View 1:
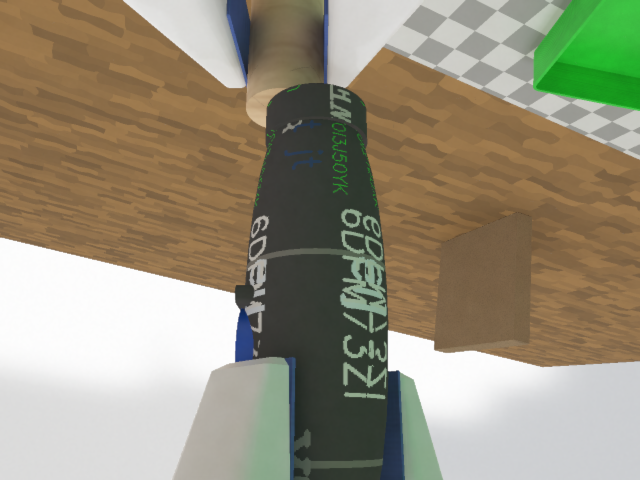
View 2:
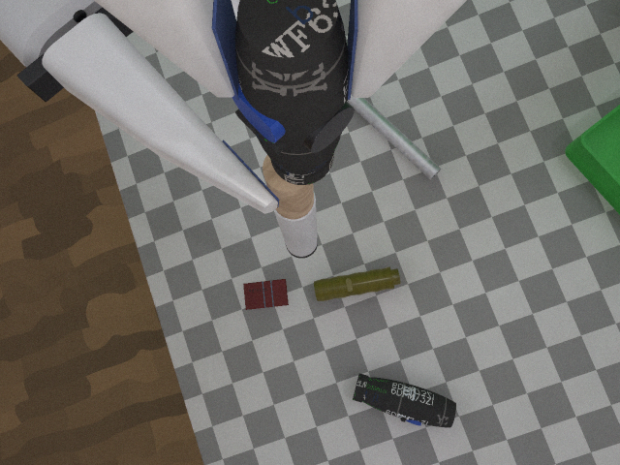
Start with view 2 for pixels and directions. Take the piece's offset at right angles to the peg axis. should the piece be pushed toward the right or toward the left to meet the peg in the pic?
toward the left
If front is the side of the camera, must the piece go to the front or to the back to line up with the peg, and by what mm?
To the front, 3.9 mm.
